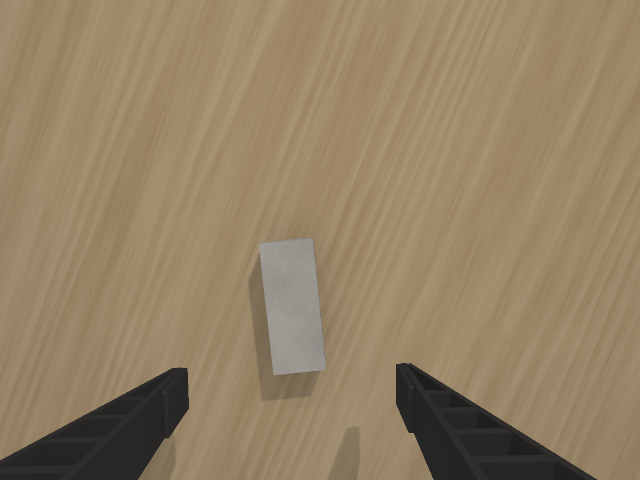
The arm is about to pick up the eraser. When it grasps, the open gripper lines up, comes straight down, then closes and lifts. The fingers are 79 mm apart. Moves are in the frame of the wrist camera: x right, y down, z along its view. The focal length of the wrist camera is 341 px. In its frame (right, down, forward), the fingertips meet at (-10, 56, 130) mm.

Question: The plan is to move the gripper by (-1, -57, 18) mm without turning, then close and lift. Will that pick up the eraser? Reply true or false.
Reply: true
